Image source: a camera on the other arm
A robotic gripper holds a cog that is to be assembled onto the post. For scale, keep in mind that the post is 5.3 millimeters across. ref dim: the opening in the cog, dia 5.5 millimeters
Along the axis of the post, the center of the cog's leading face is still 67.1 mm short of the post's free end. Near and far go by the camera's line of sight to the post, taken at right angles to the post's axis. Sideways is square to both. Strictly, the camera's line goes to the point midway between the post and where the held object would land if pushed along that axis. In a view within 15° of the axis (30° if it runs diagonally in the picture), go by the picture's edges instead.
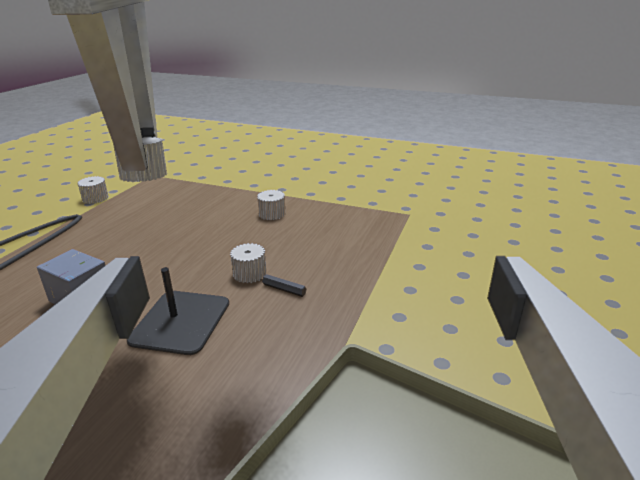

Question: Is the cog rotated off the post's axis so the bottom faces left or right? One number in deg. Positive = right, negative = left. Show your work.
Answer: Bottom at (143, 176)
10 mm back along its center line: (141, 159)
If it were straight, that would be at (140, 160)
The difference has a component of 0.6 px right
At about 1.77 px/mm, that's 0.6 / 1.77 = 0.3 mm
Its top leans asin(0.3 / 10) = 2° that way, so its bottom points left
=> -2
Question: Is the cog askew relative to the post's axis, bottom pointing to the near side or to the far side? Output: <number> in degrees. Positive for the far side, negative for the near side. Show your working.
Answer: If it were straight, the cog would be seen about 70° from end-on
It's seen about 77° from end-on
Its top leans 77 - 70 = 7° to the far side, so its bottom points to the near side
=> -7
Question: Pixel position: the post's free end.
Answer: (164, 269)
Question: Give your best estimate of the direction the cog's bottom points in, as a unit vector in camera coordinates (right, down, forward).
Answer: [0.02, 0.92, 0.38]
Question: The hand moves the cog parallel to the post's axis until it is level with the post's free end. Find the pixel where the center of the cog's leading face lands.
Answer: (162, 269)
